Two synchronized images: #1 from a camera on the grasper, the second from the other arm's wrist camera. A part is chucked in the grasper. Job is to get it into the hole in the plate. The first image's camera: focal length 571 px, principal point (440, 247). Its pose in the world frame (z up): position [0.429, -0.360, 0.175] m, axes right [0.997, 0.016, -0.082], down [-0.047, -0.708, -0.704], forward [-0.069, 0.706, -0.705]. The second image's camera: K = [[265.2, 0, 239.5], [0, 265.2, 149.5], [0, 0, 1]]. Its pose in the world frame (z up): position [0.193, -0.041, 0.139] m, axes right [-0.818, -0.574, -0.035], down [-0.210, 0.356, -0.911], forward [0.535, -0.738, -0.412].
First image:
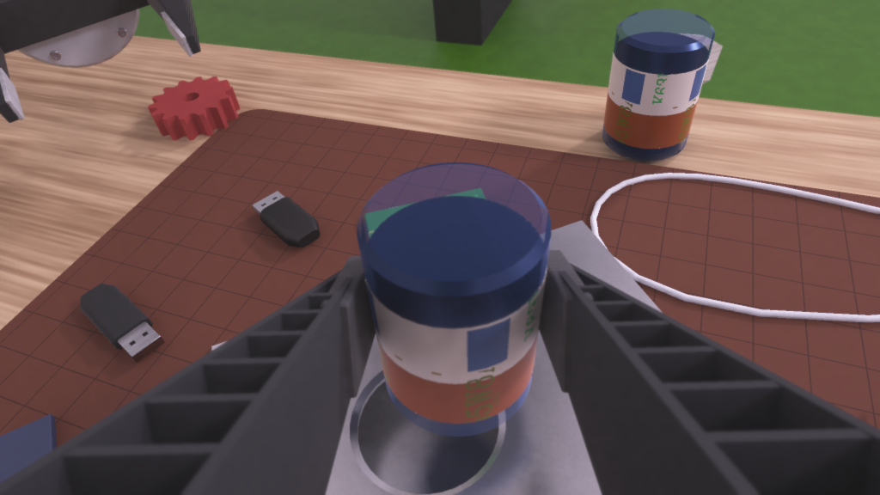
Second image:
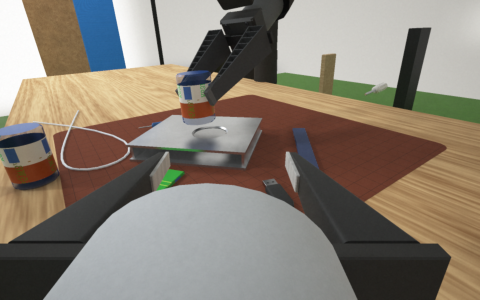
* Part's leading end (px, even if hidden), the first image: (458, 371)
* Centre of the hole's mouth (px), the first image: (427, 420)
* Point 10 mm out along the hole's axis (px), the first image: (423, 402)
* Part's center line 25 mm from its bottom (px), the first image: (456, 316)
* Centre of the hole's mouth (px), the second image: (209, 131)
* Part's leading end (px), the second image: (199, 120)
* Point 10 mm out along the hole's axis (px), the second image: (209, 124)
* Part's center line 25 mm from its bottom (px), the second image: (196, 101)
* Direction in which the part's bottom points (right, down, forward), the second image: [0.07, 0.92, 0.39]
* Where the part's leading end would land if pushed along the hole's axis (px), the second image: (200, 132)
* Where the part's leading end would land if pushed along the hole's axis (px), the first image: (461, 399)

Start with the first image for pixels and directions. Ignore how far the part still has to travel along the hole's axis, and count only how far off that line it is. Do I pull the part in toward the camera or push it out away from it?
Pull it in toward the camera, 4.9 mm.

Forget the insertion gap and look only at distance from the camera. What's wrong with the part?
Too far from the camera.

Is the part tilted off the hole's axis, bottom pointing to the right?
No

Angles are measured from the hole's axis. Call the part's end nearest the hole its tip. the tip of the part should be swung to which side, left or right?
right

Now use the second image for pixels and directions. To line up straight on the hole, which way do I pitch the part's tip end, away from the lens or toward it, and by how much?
Away from the lens, 2°
